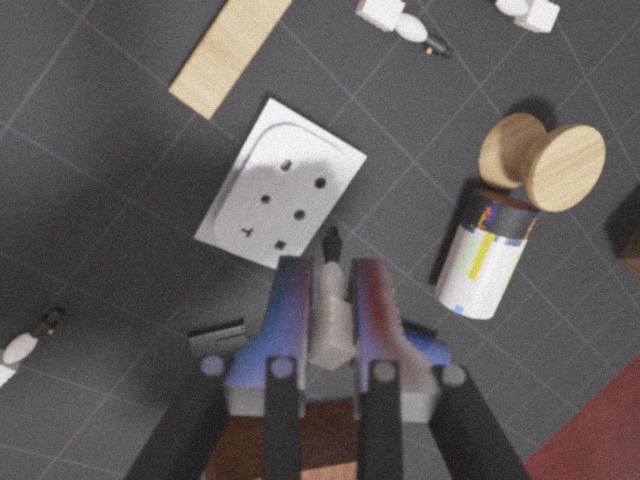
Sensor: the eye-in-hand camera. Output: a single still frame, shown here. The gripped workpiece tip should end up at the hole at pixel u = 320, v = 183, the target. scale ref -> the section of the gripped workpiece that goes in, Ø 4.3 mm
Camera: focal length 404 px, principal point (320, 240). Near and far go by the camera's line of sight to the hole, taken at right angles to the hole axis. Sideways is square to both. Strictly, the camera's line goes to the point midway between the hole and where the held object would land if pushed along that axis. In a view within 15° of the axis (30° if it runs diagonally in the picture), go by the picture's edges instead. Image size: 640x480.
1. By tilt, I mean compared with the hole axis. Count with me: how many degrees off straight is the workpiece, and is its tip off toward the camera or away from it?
5 degrees, toward the camera.
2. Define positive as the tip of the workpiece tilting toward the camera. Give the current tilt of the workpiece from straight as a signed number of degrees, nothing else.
5
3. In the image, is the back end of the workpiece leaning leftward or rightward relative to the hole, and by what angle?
Leftward, 19°
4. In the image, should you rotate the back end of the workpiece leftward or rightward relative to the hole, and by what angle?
Rightward, 19°
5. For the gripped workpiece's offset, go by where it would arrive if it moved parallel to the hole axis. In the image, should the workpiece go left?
No
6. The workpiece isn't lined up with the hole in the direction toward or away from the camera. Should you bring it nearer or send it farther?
Farther
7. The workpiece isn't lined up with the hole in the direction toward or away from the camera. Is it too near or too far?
Too near
